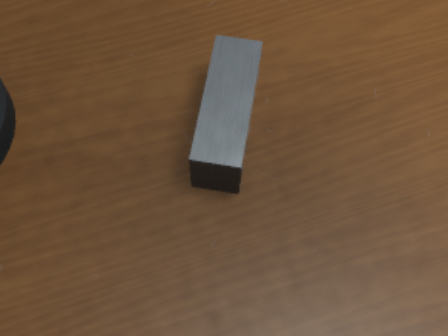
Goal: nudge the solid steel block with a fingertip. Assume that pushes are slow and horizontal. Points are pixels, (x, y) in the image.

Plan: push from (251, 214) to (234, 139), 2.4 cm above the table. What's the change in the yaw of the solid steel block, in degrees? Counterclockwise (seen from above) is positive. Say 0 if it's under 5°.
0
